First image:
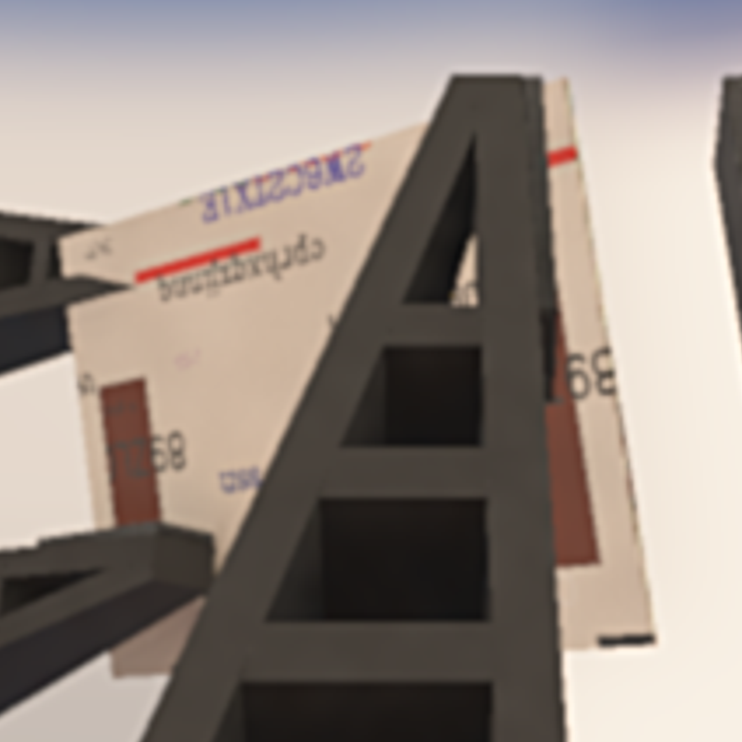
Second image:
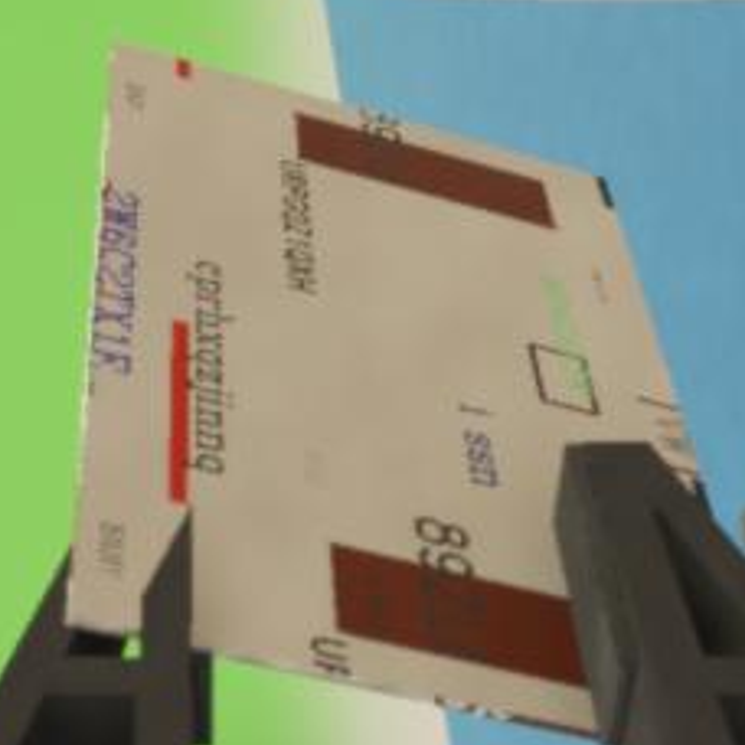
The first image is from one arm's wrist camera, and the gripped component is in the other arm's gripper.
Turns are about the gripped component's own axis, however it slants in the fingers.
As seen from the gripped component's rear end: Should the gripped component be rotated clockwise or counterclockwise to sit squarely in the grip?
Counterclockwise

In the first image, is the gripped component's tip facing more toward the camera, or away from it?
Toward
